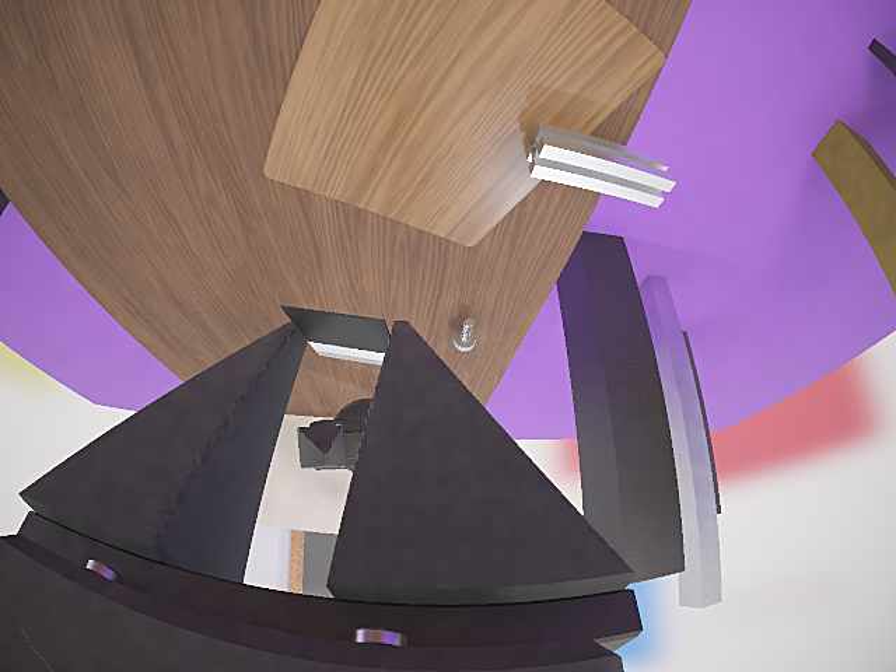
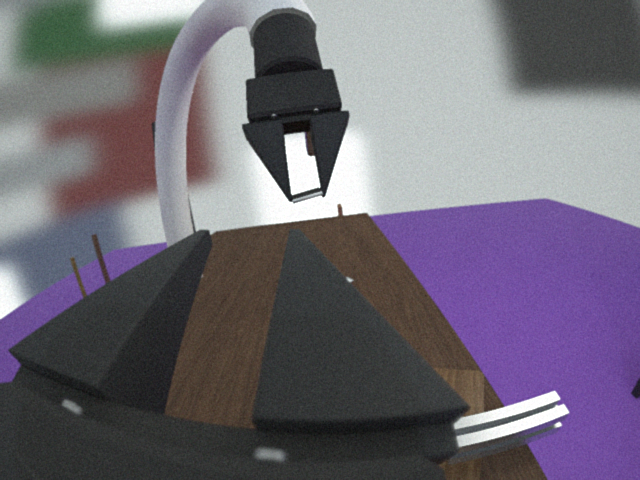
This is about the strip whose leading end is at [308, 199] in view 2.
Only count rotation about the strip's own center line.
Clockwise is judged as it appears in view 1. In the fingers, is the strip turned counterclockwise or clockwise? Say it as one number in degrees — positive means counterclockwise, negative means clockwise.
-9
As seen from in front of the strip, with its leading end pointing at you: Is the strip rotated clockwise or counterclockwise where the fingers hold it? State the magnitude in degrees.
counterclockwise, 9°
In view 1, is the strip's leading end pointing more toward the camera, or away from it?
away
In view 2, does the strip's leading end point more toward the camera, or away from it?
toward
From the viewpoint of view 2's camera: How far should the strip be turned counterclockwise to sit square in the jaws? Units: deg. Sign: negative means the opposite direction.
-9
